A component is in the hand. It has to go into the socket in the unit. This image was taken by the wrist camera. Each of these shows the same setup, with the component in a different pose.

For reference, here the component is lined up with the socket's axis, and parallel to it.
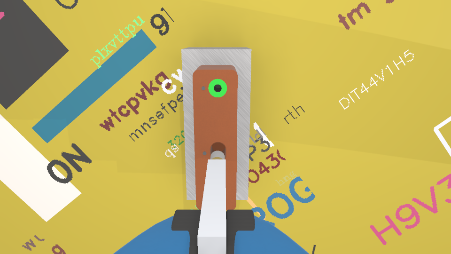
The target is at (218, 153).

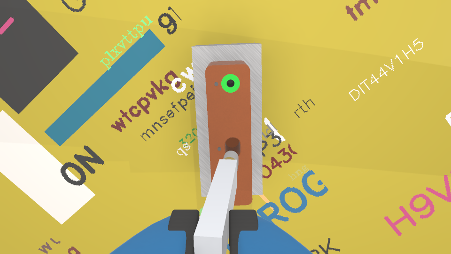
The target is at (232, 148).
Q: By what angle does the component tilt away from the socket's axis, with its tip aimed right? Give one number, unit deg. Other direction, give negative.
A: 6
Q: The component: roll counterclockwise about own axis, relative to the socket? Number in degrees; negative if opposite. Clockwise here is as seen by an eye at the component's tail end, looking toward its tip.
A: -2
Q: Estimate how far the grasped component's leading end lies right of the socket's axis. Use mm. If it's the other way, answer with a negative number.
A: -0.9
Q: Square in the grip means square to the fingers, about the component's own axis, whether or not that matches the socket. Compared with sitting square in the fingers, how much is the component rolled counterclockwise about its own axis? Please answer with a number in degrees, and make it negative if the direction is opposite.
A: 0
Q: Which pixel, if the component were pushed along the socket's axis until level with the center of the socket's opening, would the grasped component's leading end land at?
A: (231, 152)
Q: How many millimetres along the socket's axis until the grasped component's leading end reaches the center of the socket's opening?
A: 10.2 mm

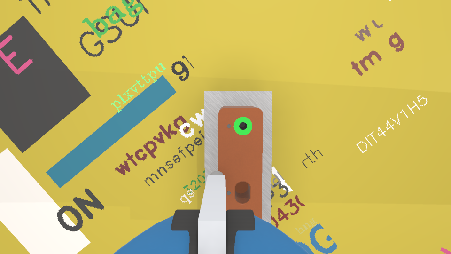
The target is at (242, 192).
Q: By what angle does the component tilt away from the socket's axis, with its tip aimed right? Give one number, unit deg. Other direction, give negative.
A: 0
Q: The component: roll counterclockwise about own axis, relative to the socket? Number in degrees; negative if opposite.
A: 0
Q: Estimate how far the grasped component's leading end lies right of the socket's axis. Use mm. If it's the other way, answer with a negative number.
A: -13.2
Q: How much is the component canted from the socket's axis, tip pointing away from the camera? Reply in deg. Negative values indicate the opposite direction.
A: 1
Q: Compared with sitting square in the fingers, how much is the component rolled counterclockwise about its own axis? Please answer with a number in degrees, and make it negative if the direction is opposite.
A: 0
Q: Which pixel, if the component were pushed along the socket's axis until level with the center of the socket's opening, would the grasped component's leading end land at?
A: (217, 179)
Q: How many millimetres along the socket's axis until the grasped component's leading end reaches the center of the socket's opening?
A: 0.3 mm

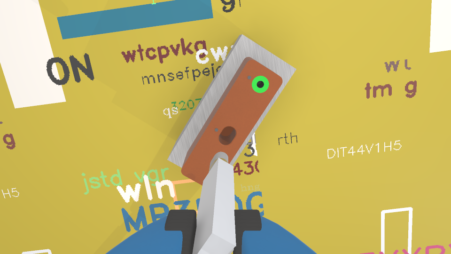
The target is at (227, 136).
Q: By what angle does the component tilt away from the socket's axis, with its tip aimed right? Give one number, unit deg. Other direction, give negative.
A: 1
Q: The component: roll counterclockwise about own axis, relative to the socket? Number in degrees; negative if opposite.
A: -1
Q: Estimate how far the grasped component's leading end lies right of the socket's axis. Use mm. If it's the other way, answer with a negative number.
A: -4.2
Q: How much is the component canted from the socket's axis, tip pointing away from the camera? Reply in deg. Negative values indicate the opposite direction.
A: 0
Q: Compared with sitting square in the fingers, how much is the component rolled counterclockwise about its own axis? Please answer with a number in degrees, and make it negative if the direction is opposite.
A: -32
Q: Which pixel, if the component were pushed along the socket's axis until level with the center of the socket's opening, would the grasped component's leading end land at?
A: (220, 144)
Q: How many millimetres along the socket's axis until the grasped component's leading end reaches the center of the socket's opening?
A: 23.5 mm
